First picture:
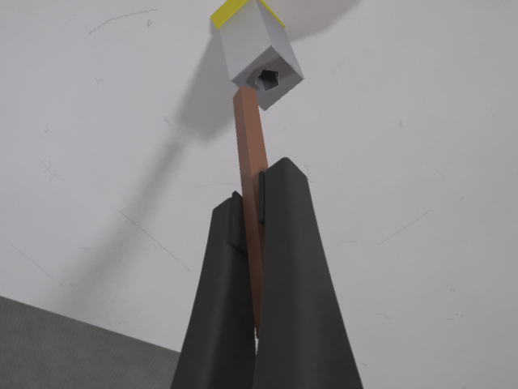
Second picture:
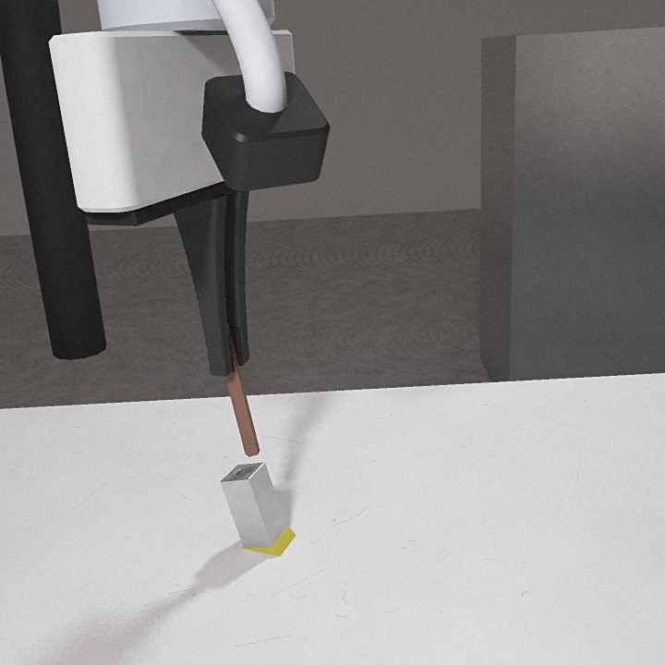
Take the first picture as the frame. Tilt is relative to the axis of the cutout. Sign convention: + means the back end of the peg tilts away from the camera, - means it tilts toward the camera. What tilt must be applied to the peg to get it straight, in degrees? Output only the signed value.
+3.3

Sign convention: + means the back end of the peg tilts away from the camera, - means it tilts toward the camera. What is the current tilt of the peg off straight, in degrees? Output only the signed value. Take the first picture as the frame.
-3.3

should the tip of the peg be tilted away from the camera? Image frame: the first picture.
no

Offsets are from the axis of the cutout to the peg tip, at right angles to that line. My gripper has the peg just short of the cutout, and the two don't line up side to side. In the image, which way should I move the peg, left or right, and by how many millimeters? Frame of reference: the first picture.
Right, 8.0 mm

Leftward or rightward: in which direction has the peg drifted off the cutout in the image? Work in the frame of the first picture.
Leftward

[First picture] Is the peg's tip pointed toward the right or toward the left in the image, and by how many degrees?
Toward the right, 3.1°
